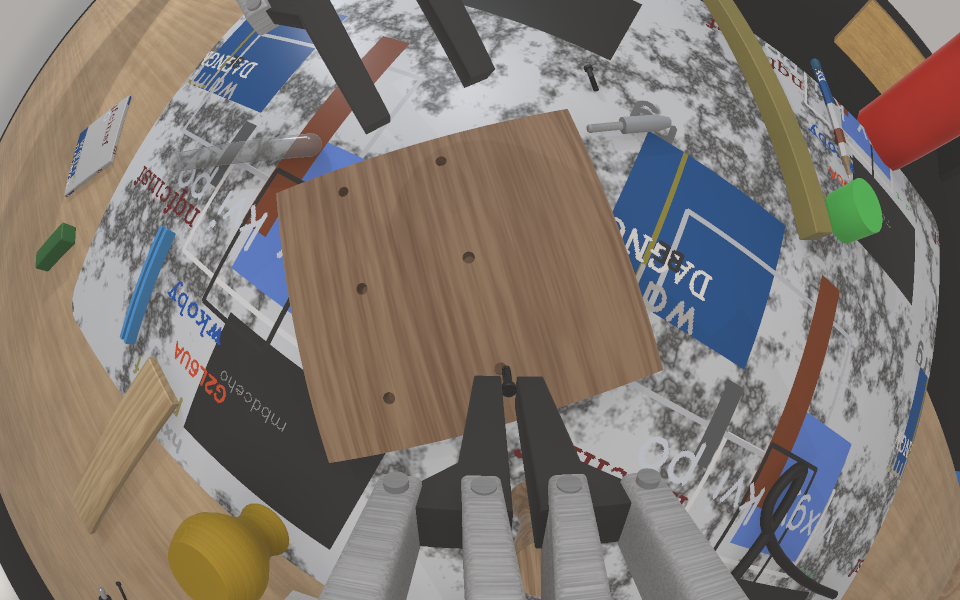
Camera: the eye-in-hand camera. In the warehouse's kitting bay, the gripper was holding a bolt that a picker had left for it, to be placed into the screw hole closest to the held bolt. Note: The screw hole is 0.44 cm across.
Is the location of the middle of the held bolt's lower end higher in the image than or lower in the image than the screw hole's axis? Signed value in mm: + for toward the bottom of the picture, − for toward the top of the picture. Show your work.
Tip at (506, 369), screw hole at (500, 368)
Gap along the axis ≈ 3.1 mm
Pushed straight in, it lands at (505, 368)
Its miss has a component of 0.0 px toward the bottom of the picture
Scale that way ≈ 2.91 px/mm
Offset = 0.0 / 2.91 = 0.0 mm
Final answer: 0.0
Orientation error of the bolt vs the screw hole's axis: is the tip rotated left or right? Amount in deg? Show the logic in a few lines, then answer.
Tip at (506, 369)
10 mm back along its center line: (507, 382)
If it were straight, that would be at (507, 370)
The difference has a component of 0.3 px right
At about 3.25 px/mm, that's 0.3 / 3.25 = 0.1 mm
Its back end leans asin(0.1 / 10) = 1° that way, so its tip points left
Final answer: left, 1 degree
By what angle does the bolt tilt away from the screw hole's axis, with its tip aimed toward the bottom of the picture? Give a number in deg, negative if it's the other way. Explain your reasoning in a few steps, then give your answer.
Tip at (506, 369)
10 mm back along its center line: (507, 382)
If it were straight, that would be at (507, 370)
The difference has a component of 11.4 px toward the bottom of the picture
At about 3.22 px/mm, that's 11.4 / 3.22 = 3.5 mm
Its back end leans asin(3.5 / 10) = 20° that way, so its tip points toward the top of the picture
Final answer: -20
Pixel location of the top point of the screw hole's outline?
(500, 362)
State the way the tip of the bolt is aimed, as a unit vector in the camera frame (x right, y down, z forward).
[0.02, -0.19, 0.98]
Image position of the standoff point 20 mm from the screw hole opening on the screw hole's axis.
(502, 372)
